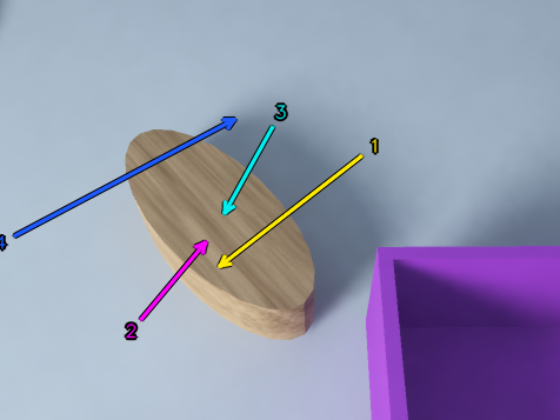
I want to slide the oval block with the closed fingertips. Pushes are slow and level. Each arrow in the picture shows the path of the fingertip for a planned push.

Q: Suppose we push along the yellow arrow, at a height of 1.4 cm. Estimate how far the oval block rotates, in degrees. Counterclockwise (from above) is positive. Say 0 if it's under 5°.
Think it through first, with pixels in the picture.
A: The push goes from [361, 156] to [220, 265].
In the picture, it goes mostly left.
The center of mass is at [218, 228].
The push's line passes below the center of mass.
Pushing left, below the center of mass, turns it clockwise.
Answer: -43
